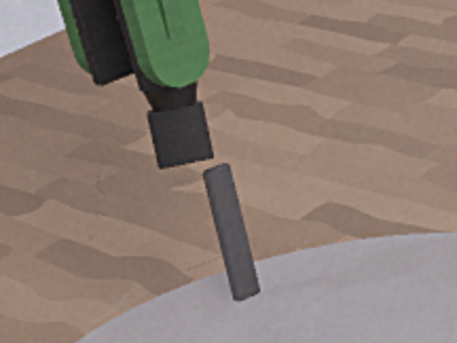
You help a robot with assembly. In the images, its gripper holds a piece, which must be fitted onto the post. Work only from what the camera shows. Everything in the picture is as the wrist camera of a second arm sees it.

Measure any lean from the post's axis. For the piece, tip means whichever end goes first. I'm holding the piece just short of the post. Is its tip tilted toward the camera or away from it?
Toward the camera.
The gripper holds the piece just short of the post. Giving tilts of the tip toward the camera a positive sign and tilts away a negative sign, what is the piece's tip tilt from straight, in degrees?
+5°
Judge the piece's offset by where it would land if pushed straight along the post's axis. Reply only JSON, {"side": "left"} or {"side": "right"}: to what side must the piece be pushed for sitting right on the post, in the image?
{"side": "right"}
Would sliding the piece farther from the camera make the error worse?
No
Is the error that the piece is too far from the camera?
No
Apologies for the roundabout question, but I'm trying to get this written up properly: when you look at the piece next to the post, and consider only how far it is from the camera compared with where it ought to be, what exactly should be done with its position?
Move it farther from the camera
